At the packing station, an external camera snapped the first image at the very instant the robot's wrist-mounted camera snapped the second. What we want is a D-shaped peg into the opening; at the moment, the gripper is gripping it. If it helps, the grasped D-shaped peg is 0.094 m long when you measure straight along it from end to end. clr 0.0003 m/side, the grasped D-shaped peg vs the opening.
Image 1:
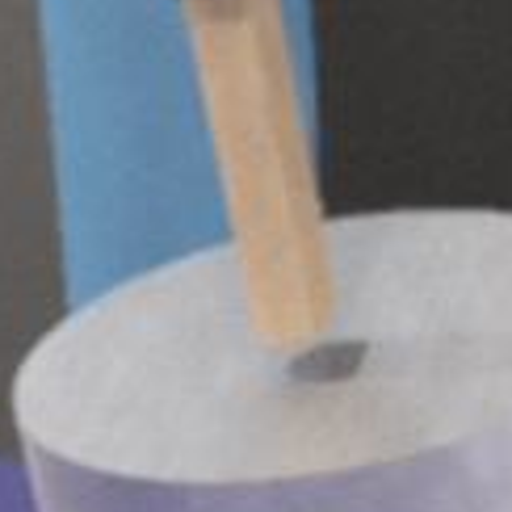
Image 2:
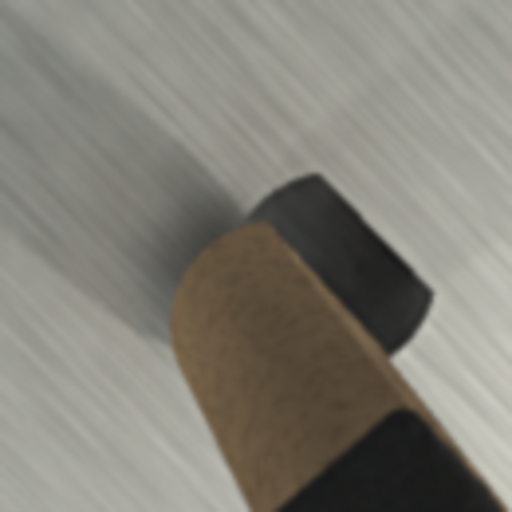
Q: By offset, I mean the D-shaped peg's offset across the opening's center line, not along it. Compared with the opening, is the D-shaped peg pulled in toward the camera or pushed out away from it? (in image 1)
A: Pushed out

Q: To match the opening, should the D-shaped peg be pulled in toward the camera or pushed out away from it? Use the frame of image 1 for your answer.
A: Pulled in

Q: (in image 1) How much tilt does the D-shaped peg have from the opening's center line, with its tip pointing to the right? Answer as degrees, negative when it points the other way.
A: 1

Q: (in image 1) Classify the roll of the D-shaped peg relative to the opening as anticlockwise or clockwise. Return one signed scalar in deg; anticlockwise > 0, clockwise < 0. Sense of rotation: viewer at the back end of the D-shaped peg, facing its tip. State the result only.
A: -2

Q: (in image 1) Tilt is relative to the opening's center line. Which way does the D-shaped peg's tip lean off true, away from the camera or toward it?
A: Away

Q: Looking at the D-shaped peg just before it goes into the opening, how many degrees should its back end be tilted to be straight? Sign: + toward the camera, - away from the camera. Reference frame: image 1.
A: -2°
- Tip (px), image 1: (302, 322)
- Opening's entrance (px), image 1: (335, 361)
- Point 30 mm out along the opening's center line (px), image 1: (308, 217)
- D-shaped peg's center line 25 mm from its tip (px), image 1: (277, 205)
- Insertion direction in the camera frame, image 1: [0.16, 0.91, 0.37]
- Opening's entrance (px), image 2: (331, 275)
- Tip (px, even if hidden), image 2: (274, 320)
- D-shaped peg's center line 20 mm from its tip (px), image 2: (321, 391)
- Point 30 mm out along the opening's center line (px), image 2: (401, 364)
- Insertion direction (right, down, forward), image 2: [-0.02, -0.24, 0.97]
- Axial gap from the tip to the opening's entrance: 7 mm
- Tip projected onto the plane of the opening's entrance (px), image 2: (261, 300)
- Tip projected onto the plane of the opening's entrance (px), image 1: (309, 357)
